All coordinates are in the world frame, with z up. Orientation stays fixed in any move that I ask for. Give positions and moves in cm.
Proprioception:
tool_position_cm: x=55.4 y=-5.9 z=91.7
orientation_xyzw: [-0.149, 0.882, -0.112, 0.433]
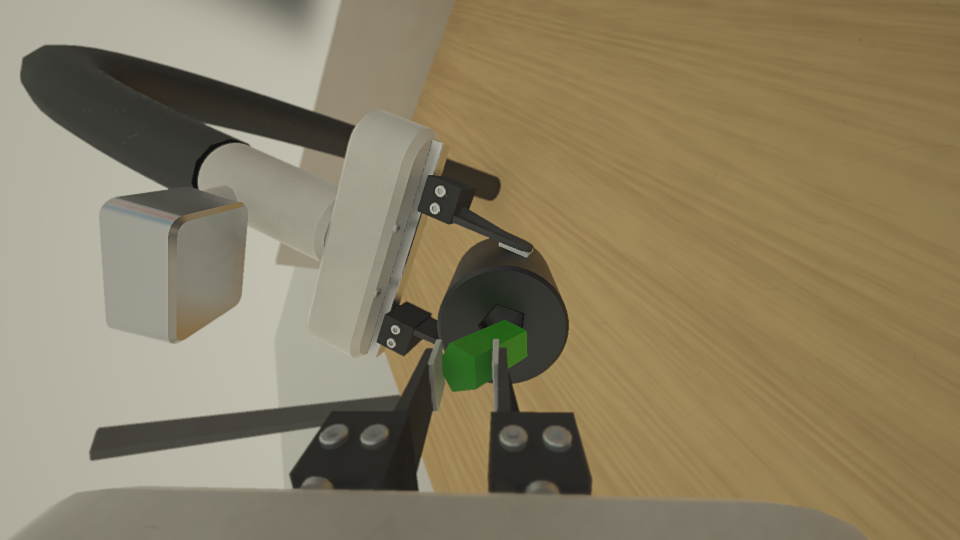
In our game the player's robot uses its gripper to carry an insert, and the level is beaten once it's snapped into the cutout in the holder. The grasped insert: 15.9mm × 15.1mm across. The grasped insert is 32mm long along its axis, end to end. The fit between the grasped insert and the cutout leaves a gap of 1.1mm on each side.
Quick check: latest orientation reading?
[-0.149, 0.882, -0.112, 0.433]
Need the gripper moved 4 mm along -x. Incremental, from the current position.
x=-0.4 y=0.0 z=0.0
